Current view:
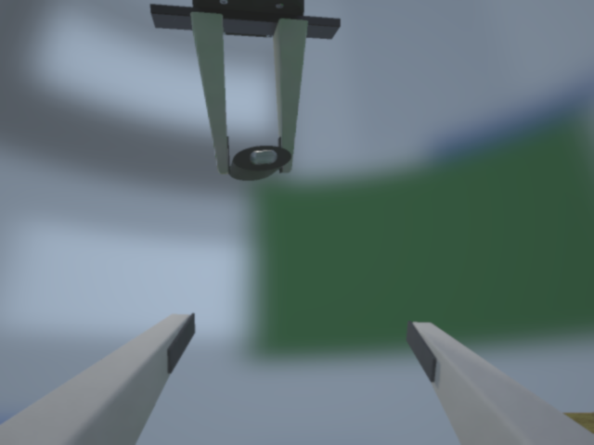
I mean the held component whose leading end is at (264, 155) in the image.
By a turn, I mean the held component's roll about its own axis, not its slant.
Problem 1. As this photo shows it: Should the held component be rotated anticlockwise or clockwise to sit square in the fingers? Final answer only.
clockwise
